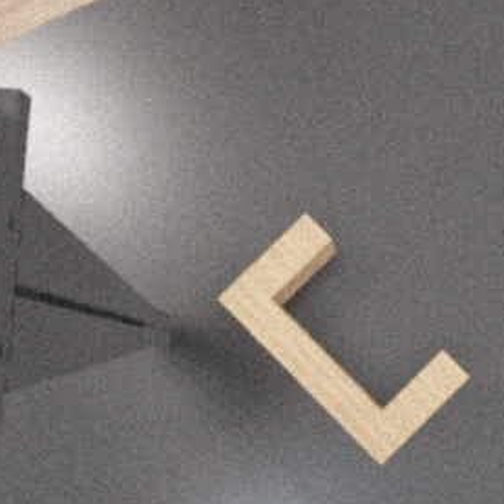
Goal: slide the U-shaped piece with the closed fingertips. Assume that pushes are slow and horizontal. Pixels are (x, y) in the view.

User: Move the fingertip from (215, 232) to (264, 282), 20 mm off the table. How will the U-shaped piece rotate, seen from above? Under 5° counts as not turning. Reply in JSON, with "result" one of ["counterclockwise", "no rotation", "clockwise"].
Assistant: {"result": "no rotation"}
